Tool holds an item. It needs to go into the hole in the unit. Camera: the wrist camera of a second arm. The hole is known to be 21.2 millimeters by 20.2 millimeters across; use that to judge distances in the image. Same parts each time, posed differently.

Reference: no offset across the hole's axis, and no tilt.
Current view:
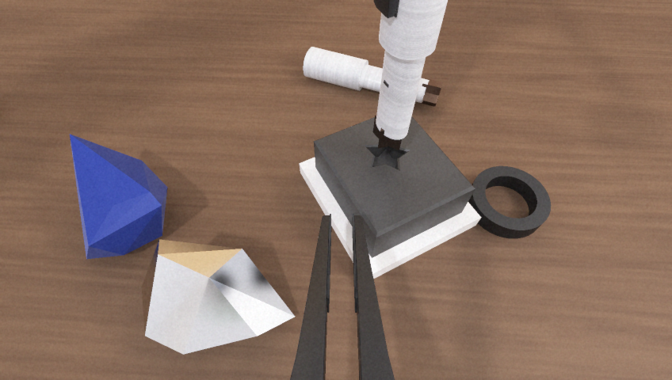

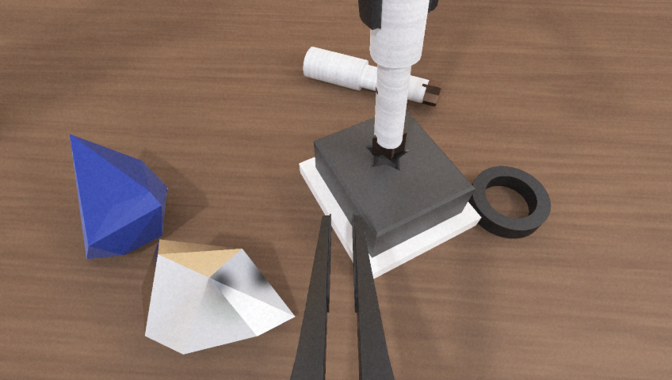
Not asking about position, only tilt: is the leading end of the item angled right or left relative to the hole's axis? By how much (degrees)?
4 degrees right

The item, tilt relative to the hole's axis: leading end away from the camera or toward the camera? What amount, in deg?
5 degrees toward

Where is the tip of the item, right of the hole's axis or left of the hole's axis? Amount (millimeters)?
0.2 mm left

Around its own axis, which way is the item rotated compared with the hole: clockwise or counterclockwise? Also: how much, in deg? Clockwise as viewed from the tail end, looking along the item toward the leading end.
19 degrees clockwise

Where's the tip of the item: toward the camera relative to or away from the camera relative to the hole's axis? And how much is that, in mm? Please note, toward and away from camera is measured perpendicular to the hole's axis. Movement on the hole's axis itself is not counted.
0.6 mm away
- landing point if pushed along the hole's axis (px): (386, 152)

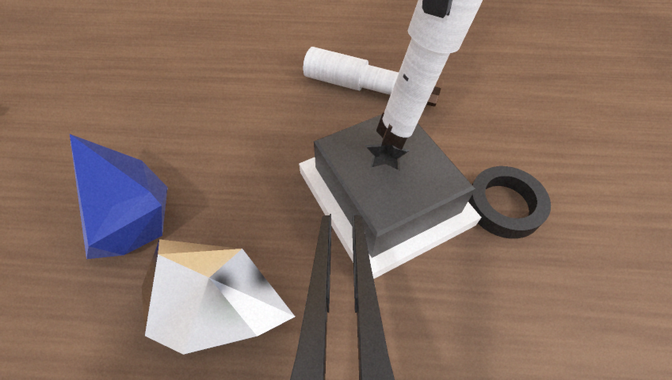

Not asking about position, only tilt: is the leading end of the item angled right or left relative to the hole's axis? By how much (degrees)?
9 degrees left

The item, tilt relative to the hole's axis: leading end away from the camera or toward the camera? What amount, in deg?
8 degrees toward

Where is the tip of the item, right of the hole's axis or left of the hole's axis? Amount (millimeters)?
1.1 mm right

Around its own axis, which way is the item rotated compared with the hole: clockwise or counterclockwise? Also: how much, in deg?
1 degree counterclockwise

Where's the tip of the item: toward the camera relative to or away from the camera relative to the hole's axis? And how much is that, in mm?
3.4 mm away
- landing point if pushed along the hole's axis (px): (389, 149)

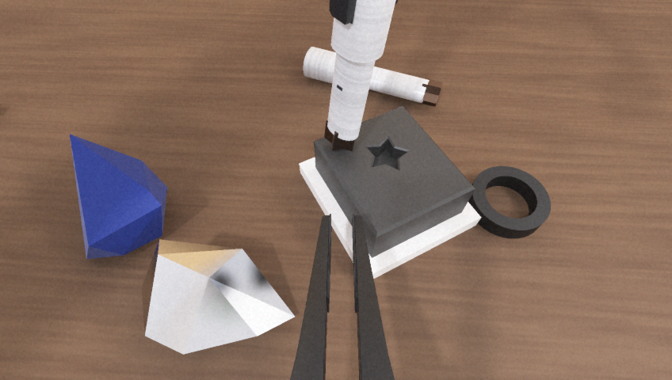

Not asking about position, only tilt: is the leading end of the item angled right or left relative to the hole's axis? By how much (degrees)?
6 degrees left

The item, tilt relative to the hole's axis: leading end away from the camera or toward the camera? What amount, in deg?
5 degrees toward

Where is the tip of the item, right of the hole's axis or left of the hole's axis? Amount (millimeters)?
24.5 mm left

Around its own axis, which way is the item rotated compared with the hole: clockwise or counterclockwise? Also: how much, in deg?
14 degrees counterclockwise

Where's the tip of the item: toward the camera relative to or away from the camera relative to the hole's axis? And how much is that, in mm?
2.7 mm away
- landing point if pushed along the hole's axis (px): (340, 145)
